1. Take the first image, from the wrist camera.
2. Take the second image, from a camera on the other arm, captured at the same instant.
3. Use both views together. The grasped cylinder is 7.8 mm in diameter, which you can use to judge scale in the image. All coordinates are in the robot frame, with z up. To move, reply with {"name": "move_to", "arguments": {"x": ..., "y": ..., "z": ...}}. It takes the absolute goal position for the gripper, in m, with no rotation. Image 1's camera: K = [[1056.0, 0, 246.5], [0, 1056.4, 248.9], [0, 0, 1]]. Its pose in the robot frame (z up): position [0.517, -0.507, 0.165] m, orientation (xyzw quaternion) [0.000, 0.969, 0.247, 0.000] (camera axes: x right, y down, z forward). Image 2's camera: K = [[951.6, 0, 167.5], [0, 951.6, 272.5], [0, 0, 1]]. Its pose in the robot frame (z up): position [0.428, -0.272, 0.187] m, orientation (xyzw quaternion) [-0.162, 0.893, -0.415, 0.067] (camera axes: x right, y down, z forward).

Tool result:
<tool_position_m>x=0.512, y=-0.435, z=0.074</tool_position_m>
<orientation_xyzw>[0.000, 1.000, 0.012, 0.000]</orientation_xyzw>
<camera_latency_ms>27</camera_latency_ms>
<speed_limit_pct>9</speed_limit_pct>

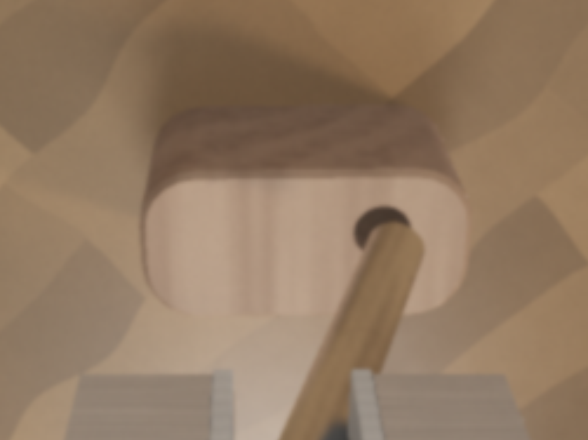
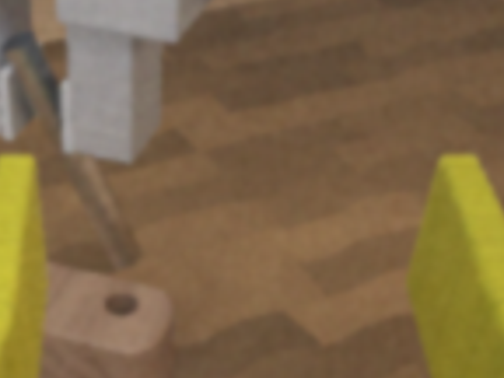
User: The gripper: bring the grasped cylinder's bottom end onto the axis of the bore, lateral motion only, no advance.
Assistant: {"name": "move_to", "arguments": {"x": 0.512, "y": -0.431, "z": 0.074}}
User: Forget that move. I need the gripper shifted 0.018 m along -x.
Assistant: {"name": "move_to", "arguments": {"x": 0.494, "y": -0.435, "z": 0.074}}
